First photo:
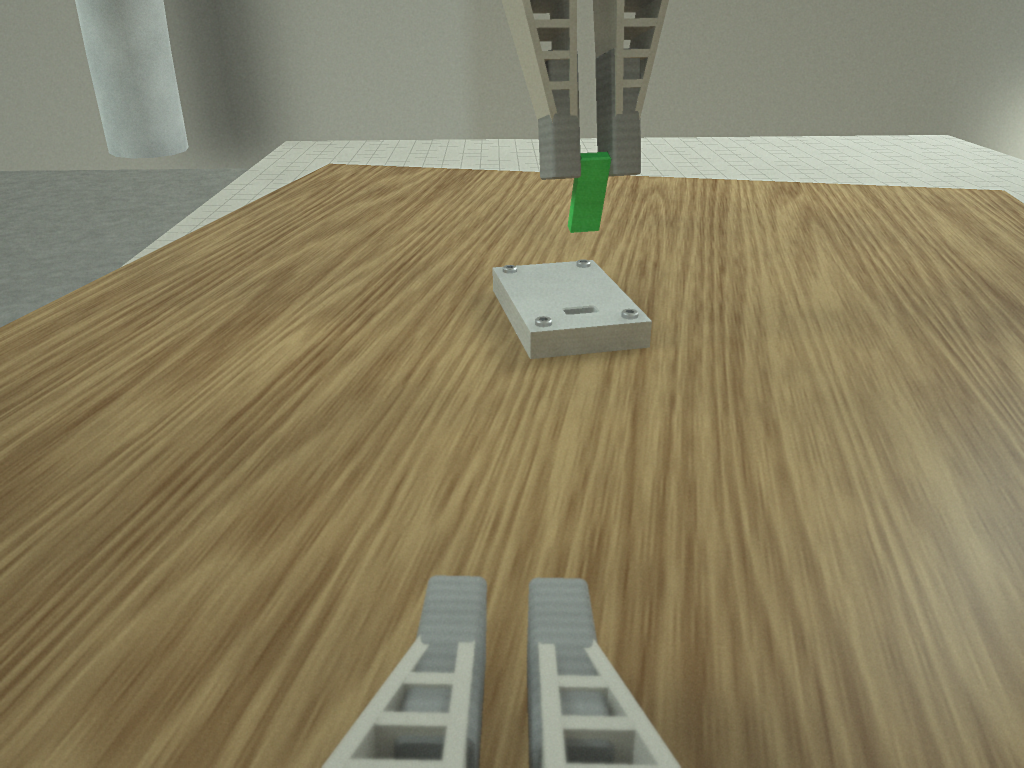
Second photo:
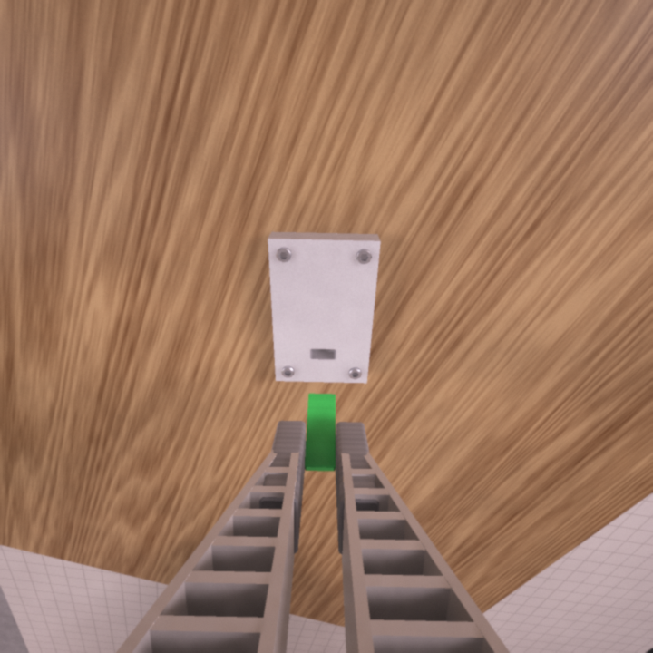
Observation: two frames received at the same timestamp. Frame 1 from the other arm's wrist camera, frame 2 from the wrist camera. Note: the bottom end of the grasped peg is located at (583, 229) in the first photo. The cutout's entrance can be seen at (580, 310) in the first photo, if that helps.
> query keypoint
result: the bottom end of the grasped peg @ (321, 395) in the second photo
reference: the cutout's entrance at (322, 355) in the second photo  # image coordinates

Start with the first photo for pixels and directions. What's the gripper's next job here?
Swing the grasped peg's rear end 5 degrees to the left and 19 degrees further from the camera, pivoting on its tip. Shift the grasped peg 0.6 mm nearer to the camera. Then guide it straight in.
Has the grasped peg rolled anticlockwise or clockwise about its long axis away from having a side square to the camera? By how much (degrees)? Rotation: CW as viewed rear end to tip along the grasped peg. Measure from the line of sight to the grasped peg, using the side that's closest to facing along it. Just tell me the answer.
20 degrees anticlockwise
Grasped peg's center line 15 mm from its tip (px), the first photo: (589, 187)
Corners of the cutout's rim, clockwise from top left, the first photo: (562, 308), (593, 305), (598, 311), (567, 314)
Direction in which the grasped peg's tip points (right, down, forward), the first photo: [-0.06, 0.69, 0.72]
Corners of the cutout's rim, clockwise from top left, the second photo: (310, 349), (336, 350), (335, 360), (310, 359)
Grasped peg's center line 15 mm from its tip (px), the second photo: (320, 435)
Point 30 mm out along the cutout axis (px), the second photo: (321, 403)
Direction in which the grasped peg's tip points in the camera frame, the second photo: [0.02, -0.75, 0.66]
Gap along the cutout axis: 26.9 mm
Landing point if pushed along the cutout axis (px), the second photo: (323, 353)
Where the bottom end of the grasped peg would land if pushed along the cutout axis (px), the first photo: (580, 309)
